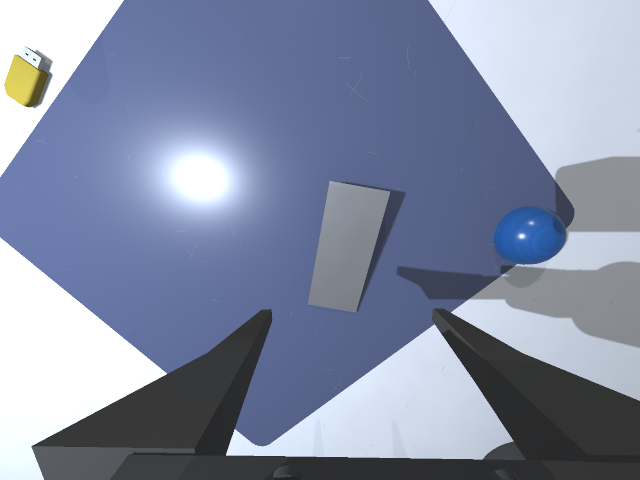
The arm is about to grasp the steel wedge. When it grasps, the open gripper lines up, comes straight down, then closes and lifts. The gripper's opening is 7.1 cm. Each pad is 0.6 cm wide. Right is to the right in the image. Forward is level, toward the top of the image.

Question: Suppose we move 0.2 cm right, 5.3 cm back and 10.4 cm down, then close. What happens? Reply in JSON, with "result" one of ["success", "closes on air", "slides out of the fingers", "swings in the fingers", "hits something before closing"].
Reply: {"result": "closes on air"}

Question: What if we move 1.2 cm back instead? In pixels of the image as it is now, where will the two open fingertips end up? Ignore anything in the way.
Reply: [273, 337] and [429, 337]

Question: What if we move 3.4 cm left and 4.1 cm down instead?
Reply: [232, 278] and [347, 277]
